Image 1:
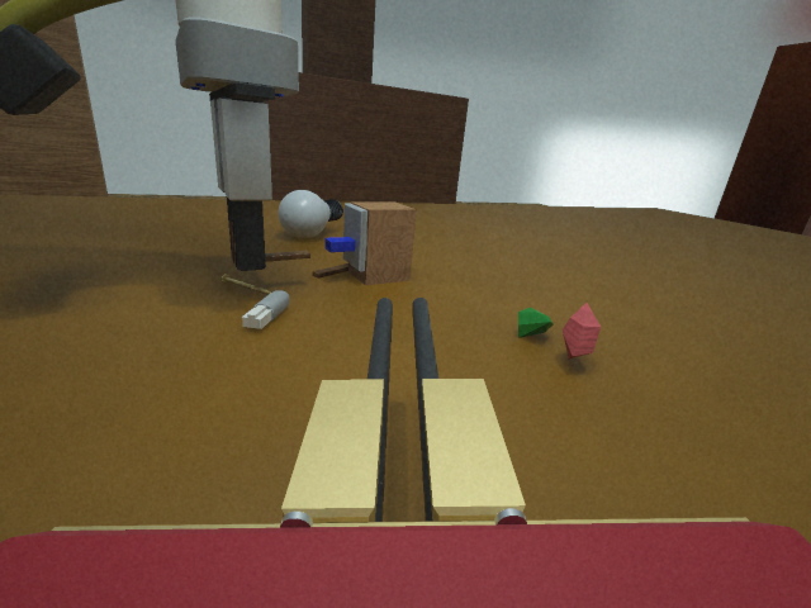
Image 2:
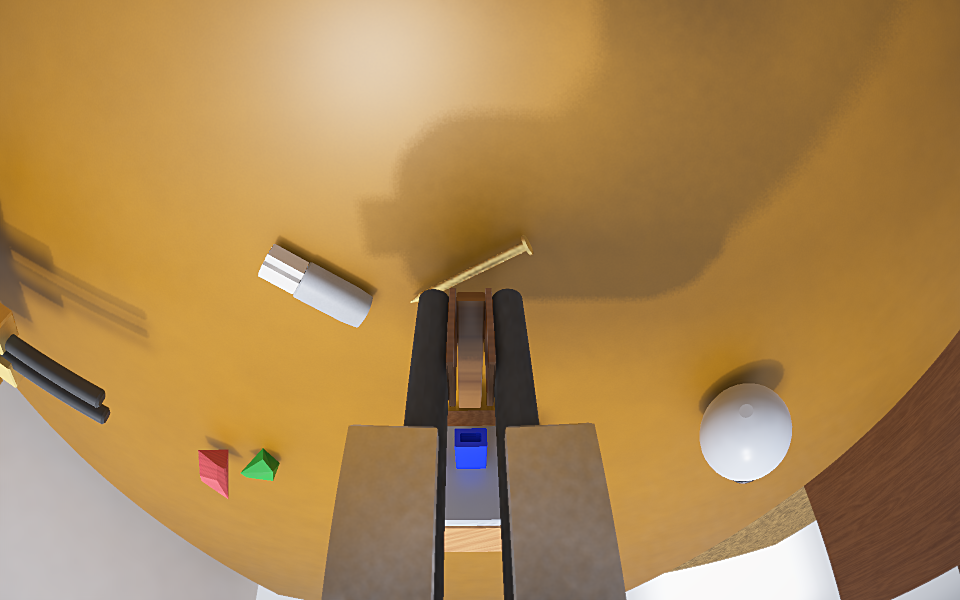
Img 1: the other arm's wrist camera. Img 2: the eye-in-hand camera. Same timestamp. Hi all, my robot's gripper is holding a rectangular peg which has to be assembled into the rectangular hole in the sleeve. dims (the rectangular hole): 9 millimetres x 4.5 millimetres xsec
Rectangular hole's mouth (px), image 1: (327, 245)
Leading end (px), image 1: (308, 254)
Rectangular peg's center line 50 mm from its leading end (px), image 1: (241, 259)
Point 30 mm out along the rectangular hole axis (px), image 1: (290, 247)
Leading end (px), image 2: (469, 403)
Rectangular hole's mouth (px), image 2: (470, 437)
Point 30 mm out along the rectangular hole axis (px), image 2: (470, 395)
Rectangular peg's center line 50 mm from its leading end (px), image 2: (470, 307)
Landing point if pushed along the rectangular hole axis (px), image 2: (470, 424)
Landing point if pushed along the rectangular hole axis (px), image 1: (327, 253)
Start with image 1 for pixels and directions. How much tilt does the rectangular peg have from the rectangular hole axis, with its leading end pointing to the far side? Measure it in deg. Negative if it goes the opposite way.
-1
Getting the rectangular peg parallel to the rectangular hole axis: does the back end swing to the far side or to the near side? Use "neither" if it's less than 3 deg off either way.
neither
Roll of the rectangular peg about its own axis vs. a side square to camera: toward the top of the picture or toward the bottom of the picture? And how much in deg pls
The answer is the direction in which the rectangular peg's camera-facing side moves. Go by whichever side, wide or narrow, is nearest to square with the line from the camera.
Can't tell exactly from this view: somewhere between 14 deg up and 39 deg down. I'd look again from closer, or from another side.
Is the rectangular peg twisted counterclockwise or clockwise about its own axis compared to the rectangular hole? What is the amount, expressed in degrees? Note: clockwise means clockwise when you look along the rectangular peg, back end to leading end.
0 deg
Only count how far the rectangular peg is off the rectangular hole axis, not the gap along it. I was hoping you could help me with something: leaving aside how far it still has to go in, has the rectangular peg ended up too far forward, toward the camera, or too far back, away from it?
back
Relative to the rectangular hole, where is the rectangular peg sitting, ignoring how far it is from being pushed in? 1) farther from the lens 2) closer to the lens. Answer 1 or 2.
1
